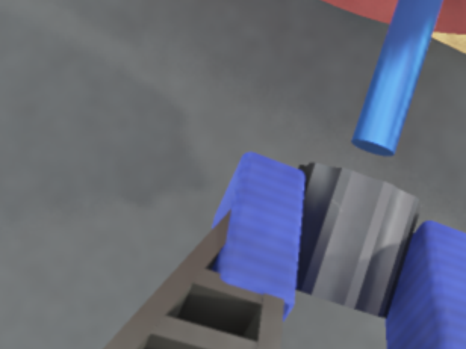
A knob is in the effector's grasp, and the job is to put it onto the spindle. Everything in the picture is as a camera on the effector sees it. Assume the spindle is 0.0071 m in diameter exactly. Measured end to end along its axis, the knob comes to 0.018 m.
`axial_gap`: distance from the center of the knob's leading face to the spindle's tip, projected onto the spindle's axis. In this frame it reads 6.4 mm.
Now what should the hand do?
It's lined up and straight, so guide it straight on.
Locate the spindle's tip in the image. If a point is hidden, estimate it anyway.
(372, 148)
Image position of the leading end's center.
(360, 186)
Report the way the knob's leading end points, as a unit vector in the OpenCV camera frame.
[0.31, -0.94, 0.13]
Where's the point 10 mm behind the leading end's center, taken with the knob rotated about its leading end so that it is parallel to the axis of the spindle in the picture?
(340, 246)
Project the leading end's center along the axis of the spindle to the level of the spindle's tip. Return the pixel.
(372, 148)
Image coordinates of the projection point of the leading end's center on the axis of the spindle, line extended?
(360, 186)
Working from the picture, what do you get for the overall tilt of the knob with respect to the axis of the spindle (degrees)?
0
